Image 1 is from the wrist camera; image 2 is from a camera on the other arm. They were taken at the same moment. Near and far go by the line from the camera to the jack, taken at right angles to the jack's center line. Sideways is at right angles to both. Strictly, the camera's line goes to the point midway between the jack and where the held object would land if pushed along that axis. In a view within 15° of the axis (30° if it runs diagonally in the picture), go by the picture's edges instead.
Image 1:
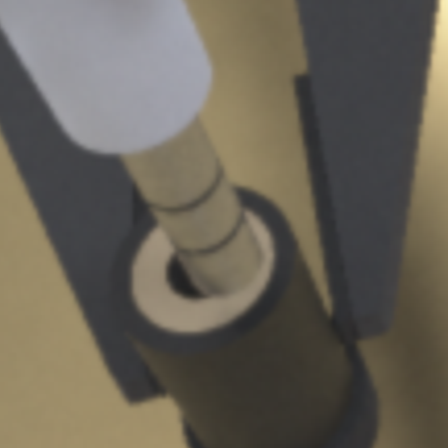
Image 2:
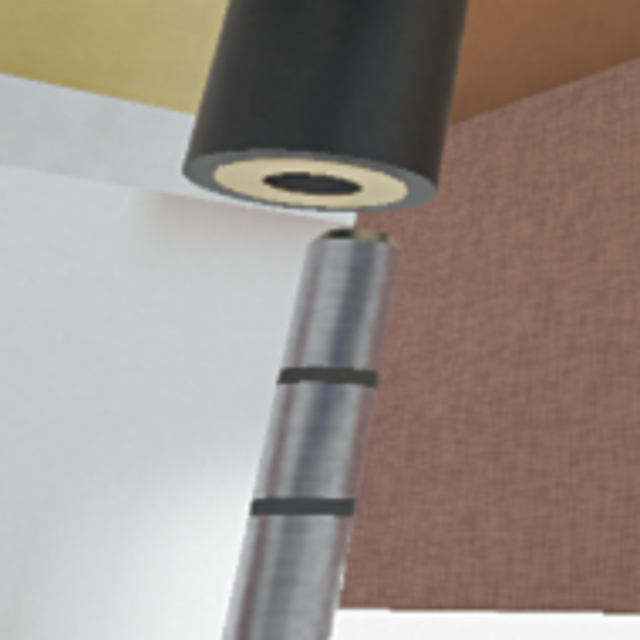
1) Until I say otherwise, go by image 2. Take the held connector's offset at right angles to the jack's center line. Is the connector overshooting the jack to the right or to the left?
right
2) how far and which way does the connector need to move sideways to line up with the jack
3.6 mm left
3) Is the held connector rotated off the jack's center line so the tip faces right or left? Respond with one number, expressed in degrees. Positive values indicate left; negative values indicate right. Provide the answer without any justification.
0.0
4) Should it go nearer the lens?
Yes
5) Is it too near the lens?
No
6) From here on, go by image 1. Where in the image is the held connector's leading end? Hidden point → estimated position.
(229, 268)
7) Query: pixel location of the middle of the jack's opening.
(203, 265)
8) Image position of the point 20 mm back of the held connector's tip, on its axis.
(170, 155)
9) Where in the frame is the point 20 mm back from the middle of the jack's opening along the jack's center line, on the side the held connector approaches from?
(142, 156)
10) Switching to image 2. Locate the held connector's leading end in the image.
(357, 235)
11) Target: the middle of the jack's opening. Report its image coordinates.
(313, 184)
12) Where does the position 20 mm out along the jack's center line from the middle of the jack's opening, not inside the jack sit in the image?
(241, 508)
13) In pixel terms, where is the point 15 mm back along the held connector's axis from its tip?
(310, 472)
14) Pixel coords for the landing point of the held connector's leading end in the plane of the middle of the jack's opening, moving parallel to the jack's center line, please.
(365, 193)
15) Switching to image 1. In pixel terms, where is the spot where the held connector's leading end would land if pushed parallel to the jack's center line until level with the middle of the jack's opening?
(236, 282)
